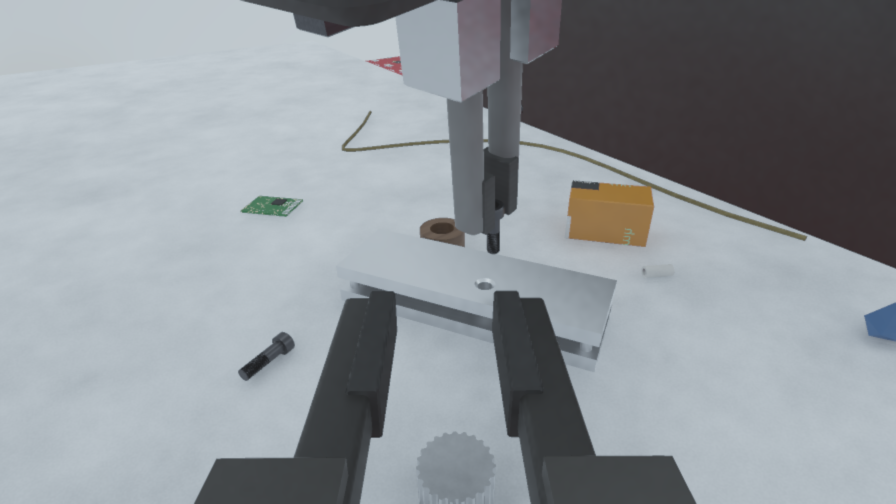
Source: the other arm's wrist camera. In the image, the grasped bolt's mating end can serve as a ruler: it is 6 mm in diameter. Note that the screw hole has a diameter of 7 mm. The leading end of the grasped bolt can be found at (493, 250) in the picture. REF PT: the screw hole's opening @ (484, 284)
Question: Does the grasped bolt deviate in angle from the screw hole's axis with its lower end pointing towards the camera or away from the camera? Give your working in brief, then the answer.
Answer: If it were straight, the grasped bolt would be seen about 58° from end-on
It's seen about 49° from end-on
Its tail end leans 58 - 49 = 9° towards the camera, so its lower end points away from the camera
So: away
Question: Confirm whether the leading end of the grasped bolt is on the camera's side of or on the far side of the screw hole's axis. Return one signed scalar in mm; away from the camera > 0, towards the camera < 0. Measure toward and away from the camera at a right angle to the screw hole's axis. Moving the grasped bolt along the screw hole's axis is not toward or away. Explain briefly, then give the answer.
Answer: Lower end at (493, 250), screw hole at (484, 284)
Gap along the axis ≈ 15.6 mm
Pushed straight in, it lands at (492, 279)
Its miss has a component of 4.9 px away from the camera
Scale that way ≈ 1.27 px/mm
Offset = 4.9 / 1.27 = 3.9 mm
So: +3.9
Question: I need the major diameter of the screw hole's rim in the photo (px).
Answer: 15 px
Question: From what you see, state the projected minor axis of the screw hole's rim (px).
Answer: 9 px
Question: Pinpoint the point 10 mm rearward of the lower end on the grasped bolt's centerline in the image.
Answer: (493, 232)
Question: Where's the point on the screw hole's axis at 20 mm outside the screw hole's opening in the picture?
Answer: (485, 246)
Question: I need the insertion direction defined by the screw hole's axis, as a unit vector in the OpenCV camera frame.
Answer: [0.02, 0.85, 0.53]
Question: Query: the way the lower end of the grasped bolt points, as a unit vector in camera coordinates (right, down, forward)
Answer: [0.06, 0.75, 0.66]
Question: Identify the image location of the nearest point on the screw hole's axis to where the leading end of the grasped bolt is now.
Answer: (485, 254)
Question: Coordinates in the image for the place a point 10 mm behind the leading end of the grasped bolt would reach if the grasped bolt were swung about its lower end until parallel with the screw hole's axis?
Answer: (493, 230)
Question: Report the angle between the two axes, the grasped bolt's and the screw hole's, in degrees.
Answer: 10°
